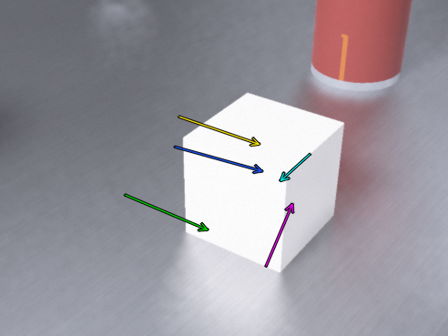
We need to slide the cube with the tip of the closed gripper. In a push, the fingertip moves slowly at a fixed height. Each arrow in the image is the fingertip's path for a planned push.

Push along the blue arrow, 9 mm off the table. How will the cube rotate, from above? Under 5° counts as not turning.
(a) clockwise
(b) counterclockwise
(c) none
a
